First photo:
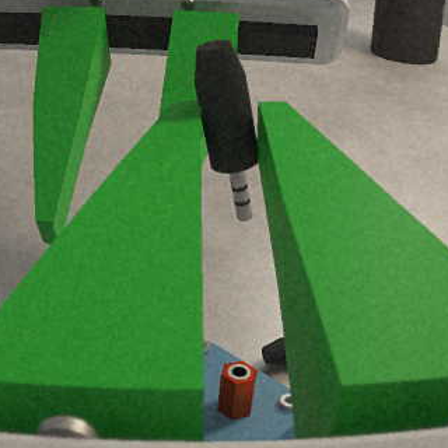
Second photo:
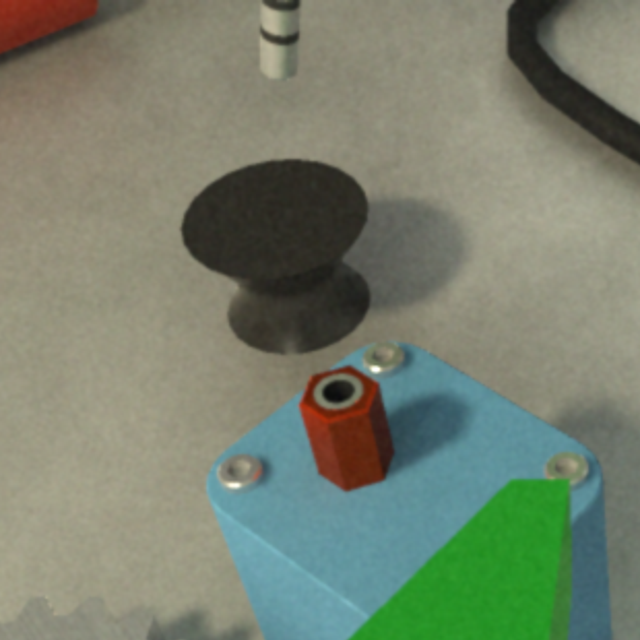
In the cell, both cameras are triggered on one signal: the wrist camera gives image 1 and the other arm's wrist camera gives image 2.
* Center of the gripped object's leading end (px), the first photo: [245, 218]
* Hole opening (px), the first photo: [239, 371]
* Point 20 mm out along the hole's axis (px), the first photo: [246, 310]
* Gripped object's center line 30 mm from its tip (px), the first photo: [222, 90]
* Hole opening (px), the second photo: [338, 391]
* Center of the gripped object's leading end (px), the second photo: [278, 73]
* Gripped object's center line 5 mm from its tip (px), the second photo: [280, 26]
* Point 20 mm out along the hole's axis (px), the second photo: [305, 264]
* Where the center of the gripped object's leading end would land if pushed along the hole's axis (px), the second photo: [357, 394]
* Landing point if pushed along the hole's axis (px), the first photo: [229, 369]

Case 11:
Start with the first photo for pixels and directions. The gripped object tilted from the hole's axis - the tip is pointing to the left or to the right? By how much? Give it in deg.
Right, 13 degrees

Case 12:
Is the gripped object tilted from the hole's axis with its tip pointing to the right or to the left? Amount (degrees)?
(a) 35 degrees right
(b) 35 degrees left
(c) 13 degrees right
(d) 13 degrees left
c

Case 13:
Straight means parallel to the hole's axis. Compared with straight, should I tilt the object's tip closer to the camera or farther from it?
Closer to the camera.

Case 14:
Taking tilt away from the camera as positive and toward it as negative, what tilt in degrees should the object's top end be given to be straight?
+2°

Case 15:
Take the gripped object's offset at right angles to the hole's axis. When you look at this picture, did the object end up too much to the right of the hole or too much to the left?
left

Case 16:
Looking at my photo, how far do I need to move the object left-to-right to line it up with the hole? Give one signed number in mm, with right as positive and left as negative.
+2.4 mm
